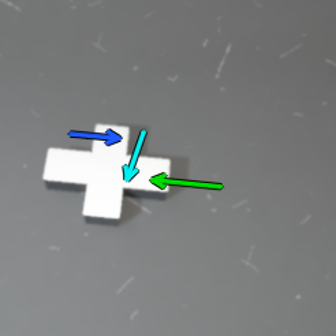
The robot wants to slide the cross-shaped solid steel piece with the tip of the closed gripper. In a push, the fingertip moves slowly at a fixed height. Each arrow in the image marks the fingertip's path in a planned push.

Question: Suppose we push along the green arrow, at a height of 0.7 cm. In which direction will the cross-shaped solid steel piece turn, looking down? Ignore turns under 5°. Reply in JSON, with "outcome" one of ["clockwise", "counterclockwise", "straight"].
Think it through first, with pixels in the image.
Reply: The push goes from (220, 186) to (153, 180).
In the image, it goes mostly left.
The center of mass is at (107, 174).
The push's line passes through the center of mass.
Pushing left, through the center of mass, slides it with almost no turn.
Answer: {"outcome": "straight"}
